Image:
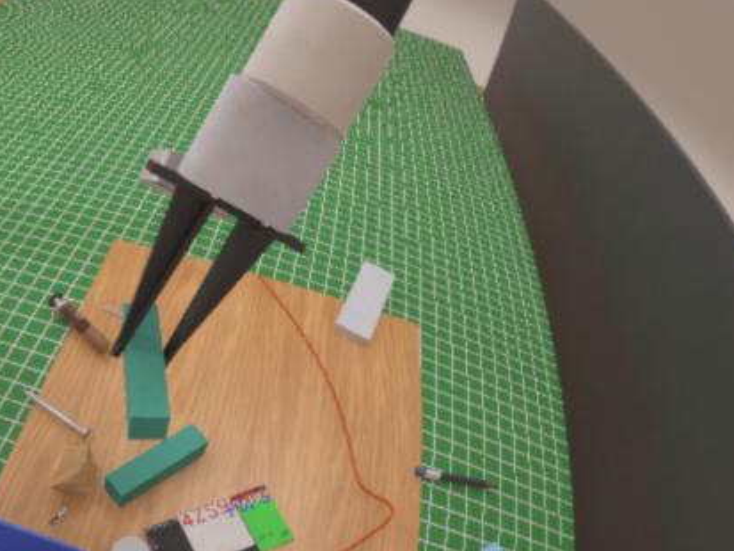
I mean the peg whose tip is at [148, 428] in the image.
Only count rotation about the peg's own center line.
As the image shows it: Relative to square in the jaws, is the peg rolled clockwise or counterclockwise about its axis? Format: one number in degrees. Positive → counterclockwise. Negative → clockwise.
26
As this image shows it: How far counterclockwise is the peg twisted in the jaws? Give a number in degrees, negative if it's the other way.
26
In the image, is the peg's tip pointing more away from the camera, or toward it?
Toward
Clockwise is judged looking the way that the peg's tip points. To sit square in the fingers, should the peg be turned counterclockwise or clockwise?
Counterclockwise
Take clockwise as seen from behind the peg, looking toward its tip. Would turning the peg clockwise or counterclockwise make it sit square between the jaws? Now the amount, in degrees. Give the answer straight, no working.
Counterclockwise, 26°
